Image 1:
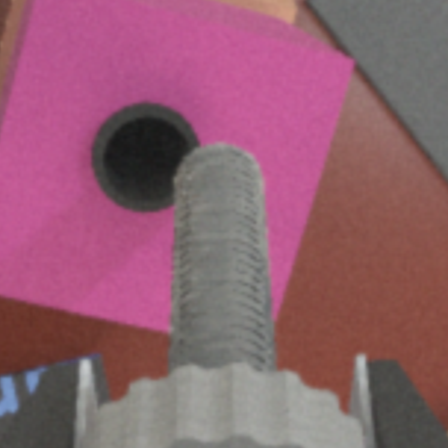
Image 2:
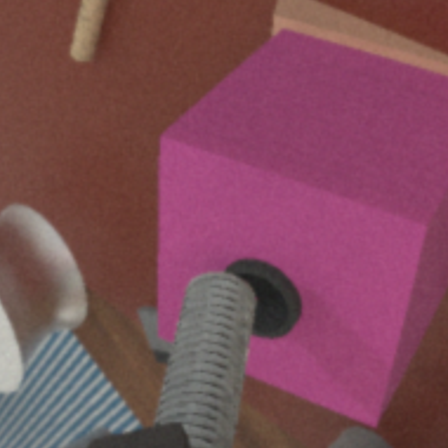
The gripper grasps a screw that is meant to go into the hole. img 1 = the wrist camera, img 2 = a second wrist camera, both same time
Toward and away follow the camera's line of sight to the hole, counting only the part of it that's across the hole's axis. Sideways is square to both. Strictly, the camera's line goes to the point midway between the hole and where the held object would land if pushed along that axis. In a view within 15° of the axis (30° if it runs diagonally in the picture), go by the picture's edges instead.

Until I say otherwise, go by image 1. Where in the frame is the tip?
(219, 178)
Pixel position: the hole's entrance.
(147, 159)
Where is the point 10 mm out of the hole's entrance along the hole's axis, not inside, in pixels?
(155, 178)
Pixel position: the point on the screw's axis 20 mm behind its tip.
(220, 269)
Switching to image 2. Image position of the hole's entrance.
(255, 303)
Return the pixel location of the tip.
(220, 296)
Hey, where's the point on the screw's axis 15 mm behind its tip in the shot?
(207, 365)
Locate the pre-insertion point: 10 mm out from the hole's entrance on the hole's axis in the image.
(229, 337)
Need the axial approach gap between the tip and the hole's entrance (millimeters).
10 mm
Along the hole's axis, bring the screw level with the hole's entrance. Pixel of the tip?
(248, 262)
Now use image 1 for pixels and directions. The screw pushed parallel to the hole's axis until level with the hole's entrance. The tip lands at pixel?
(207, 160)
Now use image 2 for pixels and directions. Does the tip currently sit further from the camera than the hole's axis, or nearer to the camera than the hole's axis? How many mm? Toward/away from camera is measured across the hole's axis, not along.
nearer, 7 mm
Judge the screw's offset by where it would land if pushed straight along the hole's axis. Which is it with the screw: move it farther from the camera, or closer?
Move it farther from the camera, 7 mm.
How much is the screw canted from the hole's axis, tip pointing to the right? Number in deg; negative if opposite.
-20
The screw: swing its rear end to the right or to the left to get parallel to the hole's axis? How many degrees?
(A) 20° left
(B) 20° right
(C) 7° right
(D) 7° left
A
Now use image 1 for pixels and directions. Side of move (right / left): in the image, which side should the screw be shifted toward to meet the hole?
Left
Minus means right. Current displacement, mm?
-8 mm
